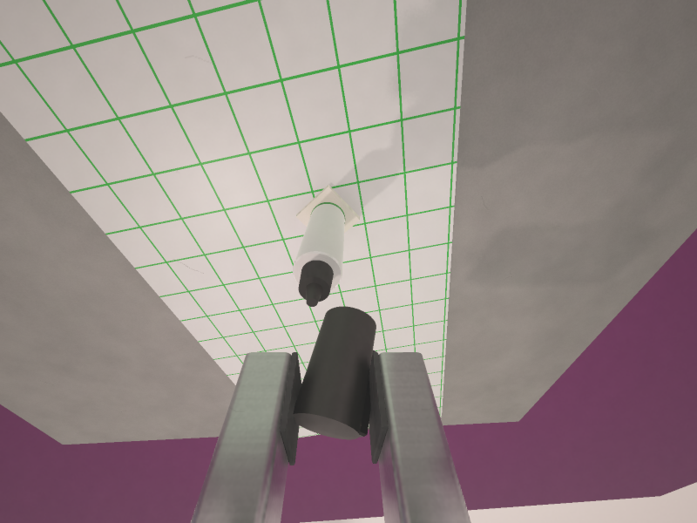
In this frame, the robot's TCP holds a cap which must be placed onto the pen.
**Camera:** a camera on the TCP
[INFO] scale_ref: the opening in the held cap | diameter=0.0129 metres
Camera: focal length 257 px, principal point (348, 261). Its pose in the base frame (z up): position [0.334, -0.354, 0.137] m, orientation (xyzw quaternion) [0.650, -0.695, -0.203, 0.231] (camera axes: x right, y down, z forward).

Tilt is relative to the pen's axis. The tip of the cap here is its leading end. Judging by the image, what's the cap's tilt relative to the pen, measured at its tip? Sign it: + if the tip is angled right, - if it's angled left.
11°
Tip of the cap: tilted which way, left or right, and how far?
11° to the right
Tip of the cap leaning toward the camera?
Yes
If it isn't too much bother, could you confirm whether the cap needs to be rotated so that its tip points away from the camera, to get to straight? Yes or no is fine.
Yes
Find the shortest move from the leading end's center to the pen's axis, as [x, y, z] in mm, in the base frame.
[3.2, 12.4, -1.0]
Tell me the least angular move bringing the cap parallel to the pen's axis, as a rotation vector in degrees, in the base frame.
[13, 11, -2]
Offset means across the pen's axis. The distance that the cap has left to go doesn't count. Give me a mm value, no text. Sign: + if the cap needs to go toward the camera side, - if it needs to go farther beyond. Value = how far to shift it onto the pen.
1
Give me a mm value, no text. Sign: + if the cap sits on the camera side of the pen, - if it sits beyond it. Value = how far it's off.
-1
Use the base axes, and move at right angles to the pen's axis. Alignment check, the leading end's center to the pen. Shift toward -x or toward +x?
+x
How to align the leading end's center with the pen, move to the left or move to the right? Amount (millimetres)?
13 mm left
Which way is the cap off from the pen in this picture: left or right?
right
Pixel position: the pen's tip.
(311, 302)
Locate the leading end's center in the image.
(350, 322)
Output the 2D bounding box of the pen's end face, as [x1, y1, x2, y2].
[306, 298, 317, 306]
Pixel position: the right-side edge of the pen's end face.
(317, 303)
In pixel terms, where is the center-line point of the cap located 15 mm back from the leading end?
(338, 368)
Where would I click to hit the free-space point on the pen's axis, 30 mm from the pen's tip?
(295, 390)
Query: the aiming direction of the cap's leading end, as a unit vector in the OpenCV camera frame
[0.21, -0.67, 0.71]
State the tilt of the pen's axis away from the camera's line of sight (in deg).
41
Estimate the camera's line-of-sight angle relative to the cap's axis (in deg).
58
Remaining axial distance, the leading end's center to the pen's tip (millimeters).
6 mm
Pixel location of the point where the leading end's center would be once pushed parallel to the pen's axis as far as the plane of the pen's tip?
(350, 308)
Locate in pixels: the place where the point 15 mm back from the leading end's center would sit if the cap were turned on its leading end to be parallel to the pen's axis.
(350, 363)
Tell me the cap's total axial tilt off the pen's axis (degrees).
17
